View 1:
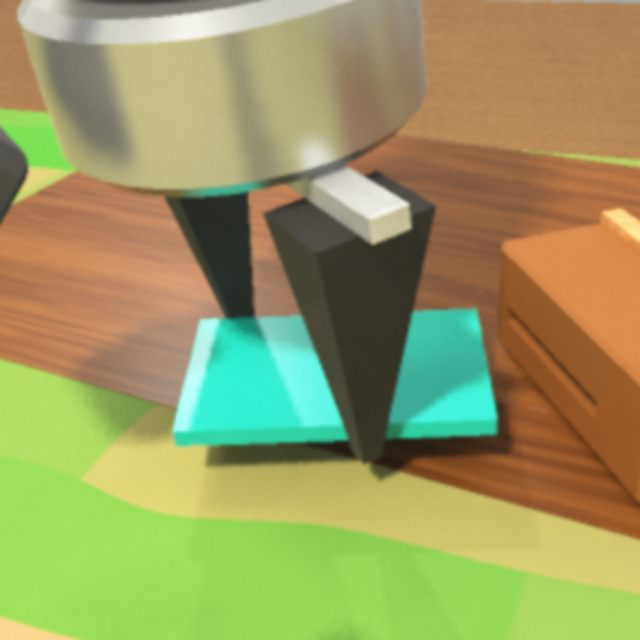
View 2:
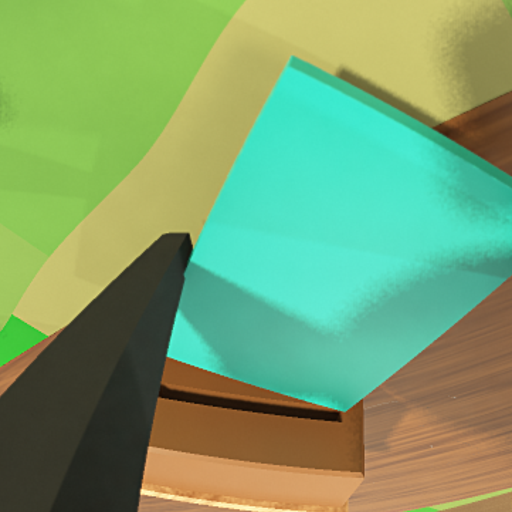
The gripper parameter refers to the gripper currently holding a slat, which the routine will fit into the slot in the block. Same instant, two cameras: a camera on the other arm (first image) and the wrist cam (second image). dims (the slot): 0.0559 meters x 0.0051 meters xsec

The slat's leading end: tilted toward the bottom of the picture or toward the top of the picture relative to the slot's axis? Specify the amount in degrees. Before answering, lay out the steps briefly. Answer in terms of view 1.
Leading end at x=486, y=366
50 mm back along its center line: x=303, y=373
If it were straight, that would be at x=309, y=404
The difference has a component of 31.8 px toward the top of the picture
At about 3.73 px/mm, that's 31.8 / 3.73 = 8.5 mm
Its back end leans asin(8.5 / 50) = 10° that way, so its leading end points toward the bottom of the picture
Answer: 10° down
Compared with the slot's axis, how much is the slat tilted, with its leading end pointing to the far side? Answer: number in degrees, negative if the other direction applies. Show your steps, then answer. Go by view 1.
If it were straight, the slat would be seen about 70° from end-on
It's seen about 84° from end-on
Its back end leans 84 - 70 = 14° to the far side, so its leading end points to the near side
Answer: -14
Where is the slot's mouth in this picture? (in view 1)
x=547, y=357
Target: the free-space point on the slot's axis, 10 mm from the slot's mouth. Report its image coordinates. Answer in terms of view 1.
x=514, y=364
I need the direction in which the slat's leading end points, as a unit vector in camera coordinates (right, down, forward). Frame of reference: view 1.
[1.00, -0.04, -0.03]
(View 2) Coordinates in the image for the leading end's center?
x=253, y=377
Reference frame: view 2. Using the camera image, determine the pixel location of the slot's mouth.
x=250, y=404
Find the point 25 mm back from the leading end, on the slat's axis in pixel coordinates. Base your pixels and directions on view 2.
x=292, y=330
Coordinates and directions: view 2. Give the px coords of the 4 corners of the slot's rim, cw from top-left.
x=160, y=382, x=342, y=407, x=342, y=422, x=156, y=397
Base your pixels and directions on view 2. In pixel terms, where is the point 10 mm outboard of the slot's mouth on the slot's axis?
x=252, y=388
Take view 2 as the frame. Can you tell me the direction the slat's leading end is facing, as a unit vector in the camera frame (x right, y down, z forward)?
[-0.51, 0.59, 0.62]
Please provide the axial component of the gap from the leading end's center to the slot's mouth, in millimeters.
18.5
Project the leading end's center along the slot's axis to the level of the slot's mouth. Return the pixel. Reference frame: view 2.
x=249, y=408
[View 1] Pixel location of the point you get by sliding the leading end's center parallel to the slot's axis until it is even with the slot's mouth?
x=548, y=353
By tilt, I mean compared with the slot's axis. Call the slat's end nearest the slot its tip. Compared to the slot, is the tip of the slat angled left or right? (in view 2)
Left.
